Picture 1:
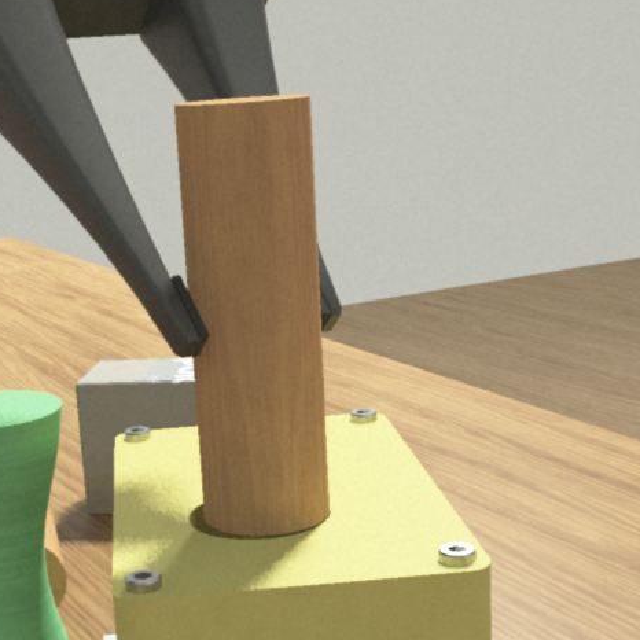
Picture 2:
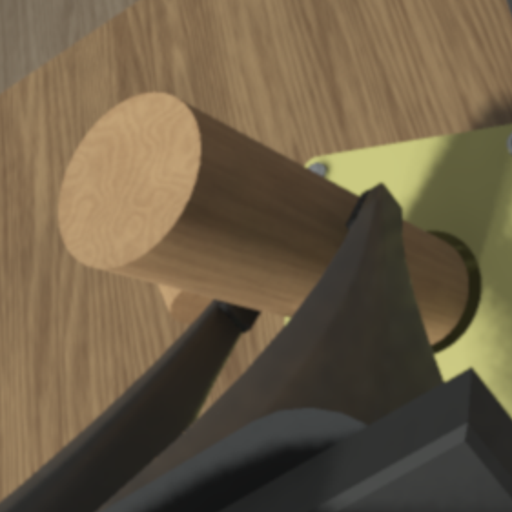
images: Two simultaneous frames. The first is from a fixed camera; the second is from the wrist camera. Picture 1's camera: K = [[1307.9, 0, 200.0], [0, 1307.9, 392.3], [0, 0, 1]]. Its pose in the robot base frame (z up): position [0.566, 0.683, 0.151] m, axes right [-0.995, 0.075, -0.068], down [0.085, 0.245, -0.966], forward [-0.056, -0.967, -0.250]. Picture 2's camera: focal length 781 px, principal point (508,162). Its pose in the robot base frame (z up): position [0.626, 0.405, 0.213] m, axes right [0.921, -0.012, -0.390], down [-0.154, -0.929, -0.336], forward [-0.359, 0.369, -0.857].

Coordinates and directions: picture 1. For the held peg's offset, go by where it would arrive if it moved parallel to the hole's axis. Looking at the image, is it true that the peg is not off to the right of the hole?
No
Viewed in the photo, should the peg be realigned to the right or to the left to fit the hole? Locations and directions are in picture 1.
Left
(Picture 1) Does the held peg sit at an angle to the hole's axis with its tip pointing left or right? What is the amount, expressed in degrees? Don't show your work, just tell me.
0°
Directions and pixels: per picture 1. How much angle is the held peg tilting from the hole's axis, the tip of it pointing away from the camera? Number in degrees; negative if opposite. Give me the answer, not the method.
0
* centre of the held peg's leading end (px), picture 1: (266,512)
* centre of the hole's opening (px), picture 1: (259,513)
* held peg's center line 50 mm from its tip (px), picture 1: (251,260)
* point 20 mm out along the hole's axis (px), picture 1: (253,416)
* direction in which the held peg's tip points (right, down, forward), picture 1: [0.07, 0.97, 0.25]
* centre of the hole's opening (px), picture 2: (424,292)
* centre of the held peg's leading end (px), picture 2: (418,291)
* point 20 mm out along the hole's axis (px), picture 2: (375,272)
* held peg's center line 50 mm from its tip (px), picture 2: (270,233)
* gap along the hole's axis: 0 mm
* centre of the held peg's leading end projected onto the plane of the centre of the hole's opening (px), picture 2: (418,291)
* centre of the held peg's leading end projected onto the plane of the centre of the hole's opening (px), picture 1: (266,513)
